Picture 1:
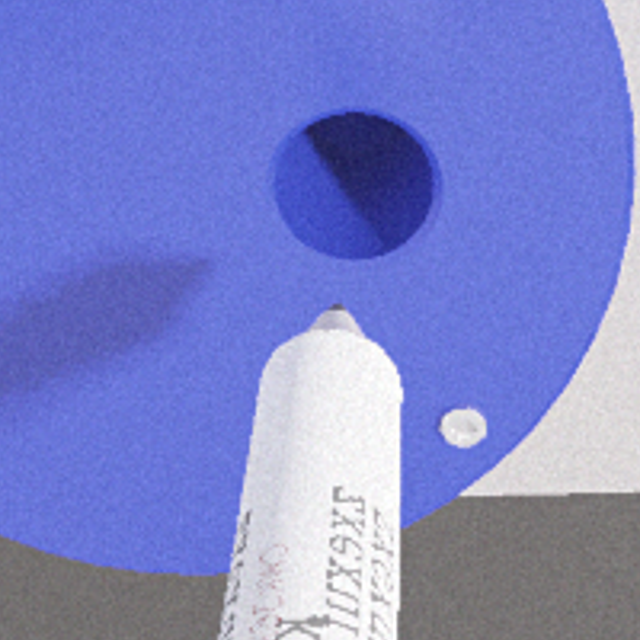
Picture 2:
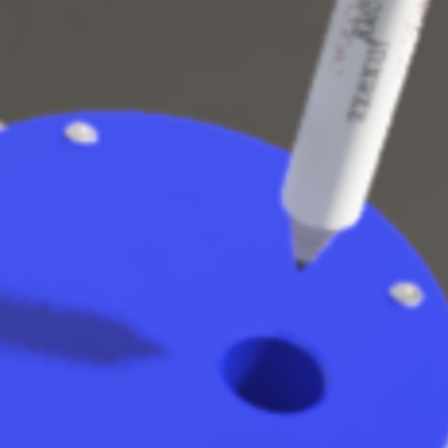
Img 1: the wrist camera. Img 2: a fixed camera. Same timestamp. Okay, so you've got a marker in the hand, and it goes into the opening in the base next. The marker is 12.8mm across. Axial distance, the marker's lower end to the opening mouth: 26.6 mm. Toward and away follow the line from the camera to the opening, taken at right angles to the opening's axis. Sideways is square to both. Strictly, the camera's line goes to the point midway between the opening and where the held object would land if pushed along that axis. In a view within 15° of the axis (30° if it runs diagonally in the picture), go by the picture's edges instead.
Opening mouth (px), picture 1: (353, 191)
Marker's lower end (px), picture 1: (337, 307)
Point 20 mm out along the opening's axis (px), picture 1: (346, 270)
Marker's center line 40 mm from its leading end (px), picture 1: (316, 543)
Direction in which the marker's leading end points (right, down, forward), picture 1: [0.10, -0.50, 0.86]
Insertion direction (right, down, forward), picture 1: [0.10, -0.50, 0.86]
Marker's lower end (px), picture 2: (299, 270)
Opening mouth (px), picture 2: (274, 370)
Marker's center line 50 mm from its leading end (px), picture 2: (366, 52)
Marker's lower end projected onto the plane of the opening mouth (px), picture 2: (268, 371)
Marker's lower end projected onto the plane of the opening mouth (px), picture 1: (347, 198)
